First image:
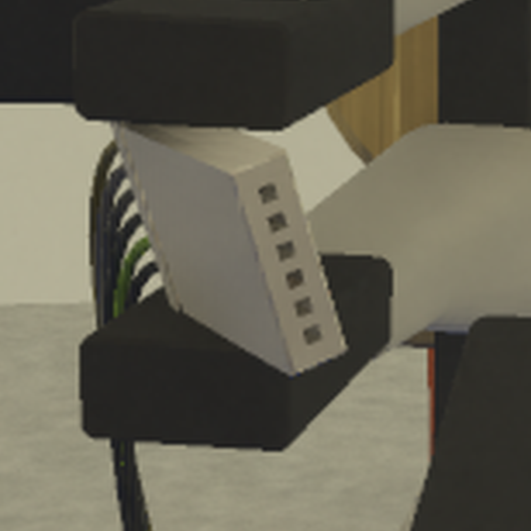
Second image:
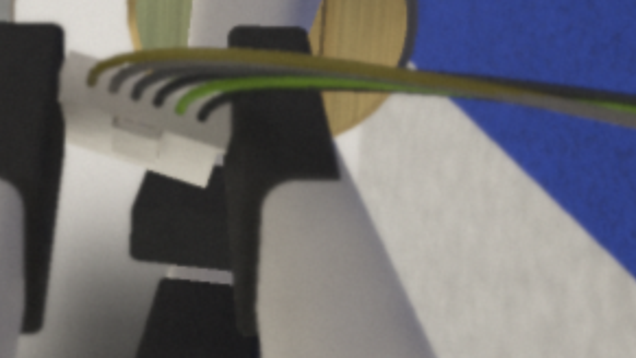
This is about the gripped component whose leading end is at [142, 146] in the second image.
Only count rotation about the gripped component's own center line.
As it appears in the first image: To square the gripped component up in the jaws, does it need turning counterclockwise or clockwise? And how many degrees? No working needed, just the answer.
clockwise, 17°
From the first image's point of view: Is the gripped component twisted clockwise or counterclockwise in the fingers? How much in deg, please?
counterclockwise, 17°
